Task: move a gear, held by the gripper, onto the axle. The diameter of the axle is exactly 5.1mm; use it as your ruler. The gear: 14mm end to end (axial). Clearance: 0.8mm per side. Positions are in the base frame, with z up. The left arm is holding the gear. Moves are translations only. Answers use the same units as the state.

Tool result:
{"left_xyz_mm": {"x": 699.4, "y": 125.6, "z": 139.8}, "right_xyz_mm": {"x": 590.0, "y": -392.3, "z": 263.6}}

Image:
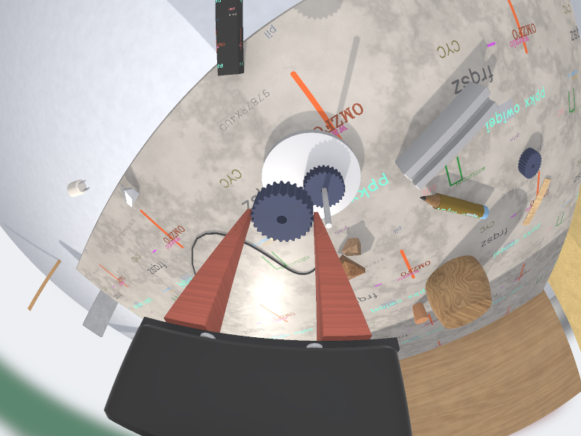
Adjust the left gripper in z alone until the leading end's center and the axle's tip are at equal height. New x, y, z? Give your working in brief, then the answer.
Now at {"x": 699.4, "y": 125.6, "z": 139.8}
Move by {"x": 0.0, "y": 0.0, "z": -6.4}
x: 699.4 + 0.0 = 699.4
y: 125.6 + 0.0 = 125.6
z: 139.8 - 6.4 = 133.4
Answer: {"x": 699.4, "y": 125.6, "z": 133.4}

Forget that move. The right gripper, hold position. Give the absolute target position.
{"x": 590.0, "y": -392.3, "z": 263.6}
